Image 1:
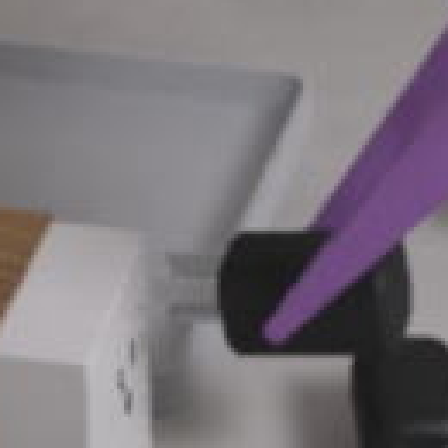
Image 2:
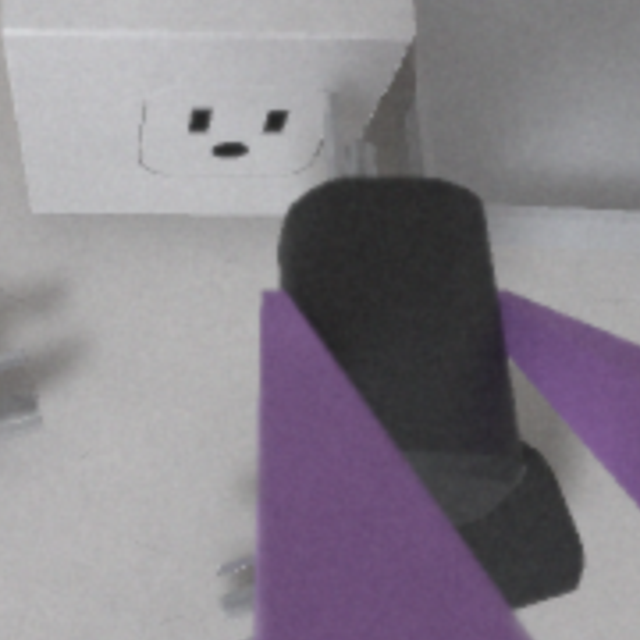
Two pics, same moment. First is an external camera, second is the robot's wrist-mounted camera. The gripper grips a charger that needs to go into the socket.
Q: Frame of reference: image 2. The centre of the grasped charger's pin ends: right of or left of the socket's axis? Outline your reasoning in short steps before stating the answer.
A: Tip at (366, 125), socket at (234, 135)
Gap along the axis ≈ 6.0 mm
Pushed straight in, it lands at (363, 91)
Its miss has a component of 131.4 px right
Scale that way ≈ 6.14 px/mm
Offset = 131.4 / 6.14 = 21.4 mm
Answer: Right

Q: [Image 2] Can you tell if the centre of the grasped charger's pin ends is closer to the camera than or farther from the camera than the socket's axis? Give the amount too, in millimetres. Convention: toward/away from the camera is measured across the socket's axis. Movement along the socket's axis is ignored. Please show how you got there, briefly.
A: Image 2: tip at (366, 125), socket at (234, 135)
Image 1: tip at (166, 294), socket at (127, 383)
Let g be the gap along the axis, d the offset away from image 2's camera, and s the offset to the right in image 2
s ≈ 21.4 mm
In image 2 it looks -0.4 mm out along the axis: 0.89 g + 0.45 d - 0.03 s = -0.4
In image 1 it looks -23.7 mm across the axis (down is positive): 0.66 d - 0.75 s = -23.7
Solving: g = 6.1 mm, d = -11.6 mm
Answer: Closer, 11.6 mm

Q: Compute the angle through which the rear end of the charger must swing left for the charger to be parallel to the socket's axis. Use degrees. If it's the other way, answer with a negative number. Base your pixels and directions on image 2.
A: 0

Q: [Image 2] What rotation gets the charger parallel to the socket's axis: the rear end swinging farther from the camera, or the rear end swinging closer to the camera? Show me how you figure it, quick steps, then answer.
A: If it were straight, the charger would be seen about 63° from end-on
It's seen about 54° from end-on
Its rear end leans 63 - 54 = 9° closer to the camera, so its tip points farther from the camera
Answer: Farther
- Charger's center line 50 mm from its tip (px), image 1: (359, 292)
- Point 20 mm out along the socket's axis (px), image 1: (205, 393)
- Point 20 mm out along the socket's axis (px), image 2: (238, 244)
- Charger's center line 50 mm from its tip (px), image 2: (396, 429)
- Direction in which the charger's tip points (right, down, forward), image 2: [0.02, -0.88, 0.47]
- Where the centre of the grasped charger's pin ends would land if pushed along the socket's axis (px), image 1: (143, 291)
